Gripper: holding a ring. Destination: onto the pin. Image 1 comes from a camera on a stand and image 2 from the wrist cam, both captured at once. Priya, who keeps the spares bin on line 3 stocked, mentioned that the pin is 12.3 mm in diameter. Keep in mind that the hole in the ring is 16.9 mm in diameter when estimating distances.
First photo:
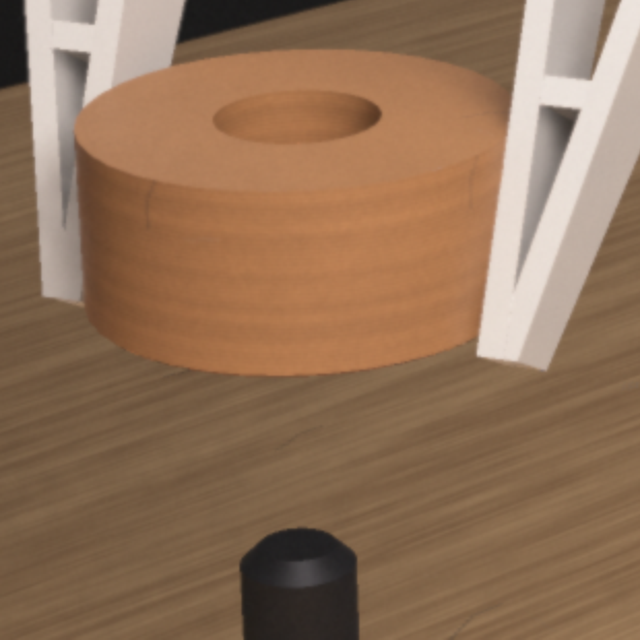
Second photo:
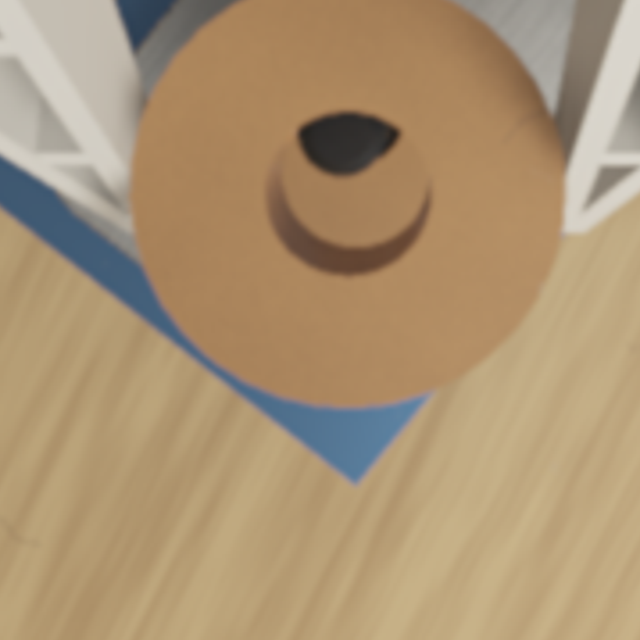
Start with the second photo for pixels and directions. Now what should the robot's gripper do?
Move the ring 3.2 mm left and 2.3 mm up in the image. Then push it straight on.

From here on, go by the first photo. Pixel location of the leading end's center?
(304, 294)

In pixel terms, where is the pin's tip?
(297, 544)

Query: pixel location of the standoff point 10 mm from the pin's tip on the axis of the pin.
(294, 457)

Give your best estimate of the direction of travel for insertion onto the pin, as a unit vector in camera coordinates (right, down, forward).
[0.00, 0.95, 0.31]

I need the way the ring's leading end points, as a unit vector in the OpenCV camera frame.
[0.00, 0.95, 0.31]

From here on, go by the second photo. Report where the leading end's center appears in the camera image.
(355, 174)

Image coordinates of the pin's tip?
(341, 133)

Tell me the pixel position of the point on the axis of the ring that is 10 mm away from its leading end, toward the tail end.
(352, 183)

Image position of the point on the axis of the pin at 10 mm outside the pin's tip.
(337, 139)

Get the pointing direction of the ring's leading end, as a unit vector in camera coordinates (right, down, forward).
[0.00, -0.10, 0.99]

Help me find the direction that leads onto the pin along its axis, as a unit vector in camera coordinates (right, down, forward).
[0.00, -0.10, 0.99]

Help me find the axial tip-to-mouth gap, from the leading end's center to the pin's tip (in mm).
29.6

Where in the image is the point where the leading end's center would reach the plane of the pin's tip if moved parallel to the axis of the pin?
(364, 150)

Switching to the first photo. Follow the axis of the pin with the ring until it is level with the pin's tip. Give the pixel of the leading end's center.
(315, 557)
